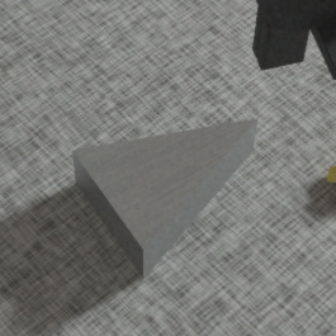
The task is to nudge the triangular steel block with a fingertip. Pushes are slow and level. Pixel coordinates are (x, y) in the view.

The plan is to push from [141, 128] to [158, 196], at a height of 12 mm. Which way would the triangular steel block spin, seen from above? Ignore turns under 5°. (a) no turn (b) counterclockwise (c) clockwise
a

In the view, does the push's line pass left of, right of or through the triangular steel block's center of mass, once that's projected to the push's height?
Through it

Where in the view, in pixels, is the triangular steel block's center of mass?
[158, 187]

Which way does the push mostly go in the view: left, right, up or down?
down
